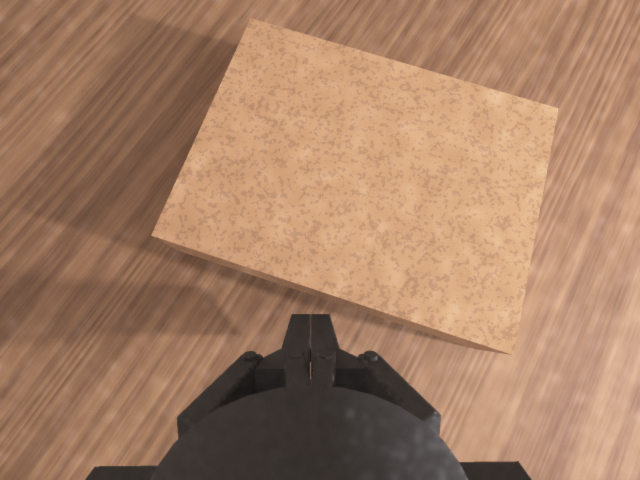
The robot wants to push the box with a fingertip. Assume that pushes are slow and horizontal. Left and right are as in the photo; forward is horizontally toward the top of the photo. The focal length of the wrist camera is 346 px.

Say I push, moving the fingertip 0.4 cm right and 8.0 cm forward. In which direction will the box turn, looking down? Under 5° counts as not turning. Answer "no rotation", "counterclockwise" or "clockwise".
clockwise

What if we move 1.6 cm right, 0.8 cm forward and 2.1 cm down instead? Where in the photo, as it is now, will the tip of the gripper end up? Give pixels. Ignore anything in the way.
[341, 318]

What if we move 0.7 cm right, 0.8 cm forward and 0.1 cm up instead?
[326, 318]

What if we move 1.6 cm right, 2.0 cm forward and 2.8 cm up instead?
[351, 285]
